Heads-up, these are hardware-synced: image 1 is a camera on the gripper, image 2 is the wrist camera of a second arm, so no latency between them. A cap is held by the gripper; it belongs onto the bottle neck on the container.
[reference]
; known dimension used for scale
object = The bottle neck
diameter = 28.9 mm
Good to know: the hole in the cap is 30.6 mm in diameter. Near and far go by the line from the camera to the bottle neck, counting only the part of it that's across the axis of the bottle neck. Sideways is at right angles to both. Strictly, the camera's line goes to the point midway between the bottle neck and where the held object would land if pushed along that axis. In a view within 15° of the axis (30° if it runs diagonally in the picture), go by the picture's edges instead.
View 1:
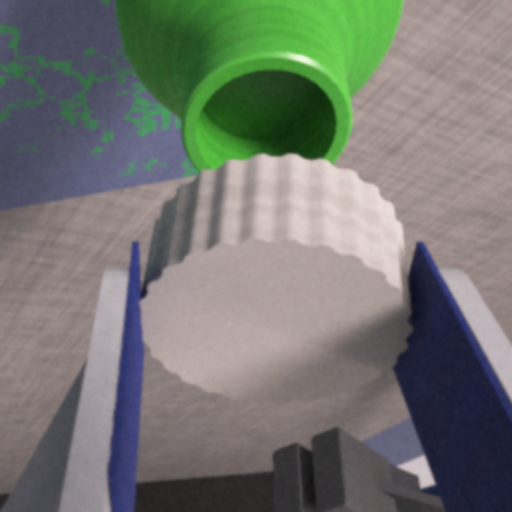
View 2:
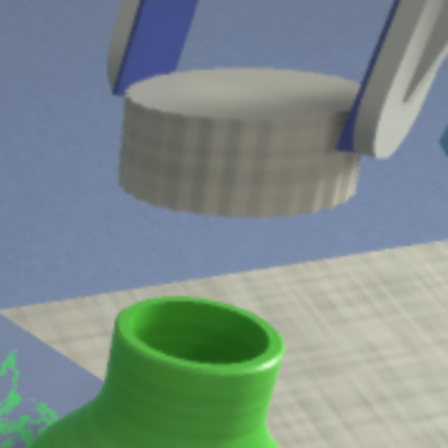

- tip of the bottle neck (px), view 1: (265, 133)
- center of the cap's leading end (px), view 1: (274, 254)
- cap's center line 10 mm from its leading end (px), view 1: (271, 307)
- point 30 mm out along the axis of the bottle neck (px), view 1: (274, 265)
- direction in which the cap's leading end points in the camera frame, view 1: [0.11, -0.81, 0.58]
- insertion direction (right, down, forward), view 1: [0.03, -0.82, 0.58]
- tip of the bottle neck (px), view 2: (198, 330)
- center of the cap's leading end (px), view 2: (231, 182)
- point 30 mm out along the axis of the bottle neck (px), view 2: (234, 168)
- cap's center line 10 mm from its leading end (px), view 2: (240, 120)
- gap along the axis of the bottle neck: 27.7 mm
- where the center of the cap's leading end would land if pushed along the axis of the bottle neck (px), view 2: (198, 331)
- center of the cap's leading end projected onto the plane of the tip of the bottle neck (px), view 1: (265, 133)

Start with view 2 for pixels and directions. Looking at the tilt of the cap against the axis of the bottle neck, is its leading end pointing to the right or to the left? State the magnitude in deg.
4.3° right

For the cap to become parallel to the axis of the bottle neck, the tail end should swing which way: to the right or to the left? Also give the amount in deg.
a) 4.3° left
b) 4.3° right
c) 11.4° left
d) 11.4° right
b

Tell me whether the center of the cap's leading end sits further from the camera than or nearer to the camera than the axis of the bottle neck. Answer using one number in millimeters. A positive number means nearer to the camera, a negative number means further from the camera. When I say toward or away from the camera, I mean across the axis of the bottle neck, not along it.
0.0
